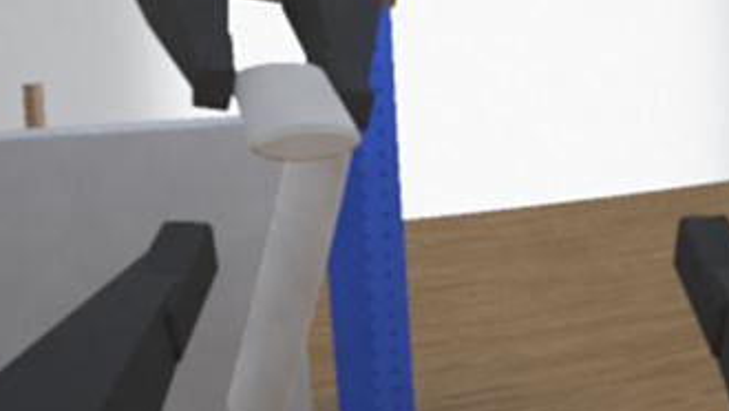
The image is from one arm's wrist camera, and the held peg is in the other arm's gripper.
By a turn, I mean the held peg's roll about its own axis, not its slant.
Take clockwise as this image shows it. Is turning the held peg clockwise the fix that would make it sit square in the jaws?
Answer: Yes
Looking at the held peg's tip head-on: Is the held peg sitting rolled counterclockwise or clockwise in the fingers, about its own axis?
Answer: Counterclockwise
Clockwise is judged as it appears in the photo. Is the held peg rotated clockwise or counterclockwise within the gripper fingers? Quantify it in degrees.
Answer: Counterclockwise, 10°
